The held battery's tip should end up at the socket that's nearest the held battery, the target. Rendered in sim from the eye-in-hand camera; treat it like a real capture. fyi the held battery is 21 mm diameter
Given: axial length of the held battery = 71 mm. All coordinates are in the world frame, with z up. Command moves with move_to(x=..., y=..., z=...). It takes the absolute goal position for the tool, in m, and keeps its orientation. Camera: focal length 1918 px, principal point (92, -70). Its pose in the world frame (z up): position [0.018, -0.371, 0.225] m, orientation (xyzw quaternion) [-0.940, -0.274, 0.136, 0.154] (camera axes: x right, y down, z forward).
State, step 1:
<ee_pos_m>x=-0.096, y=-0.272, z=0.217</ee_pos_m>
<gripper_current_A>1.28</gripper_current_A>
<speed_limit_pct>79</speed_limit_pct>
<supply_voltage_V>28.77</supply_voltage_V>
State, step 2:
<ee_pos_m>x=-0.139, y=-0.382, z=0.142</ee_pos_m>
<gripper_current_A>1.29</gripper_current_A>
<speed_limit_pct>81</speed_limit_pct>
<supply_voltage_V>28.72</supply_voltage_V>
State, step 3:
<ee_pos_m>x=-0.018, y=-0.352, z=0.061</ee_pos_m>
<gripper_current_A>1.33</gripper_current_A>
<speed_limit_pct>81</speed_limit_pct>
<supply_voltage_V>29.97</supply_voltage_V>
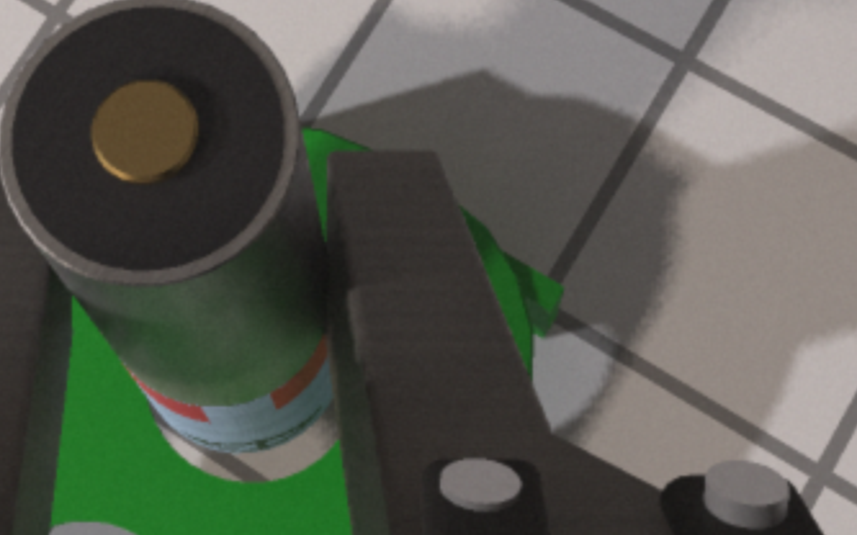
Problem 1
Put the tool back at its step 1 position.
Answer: move_to(x=-0.096, y=-0.272, z=0.217)
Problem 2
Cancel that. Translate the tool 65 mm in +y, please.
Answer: move_to(x=-0.018, y=-0.287, z=0.061)
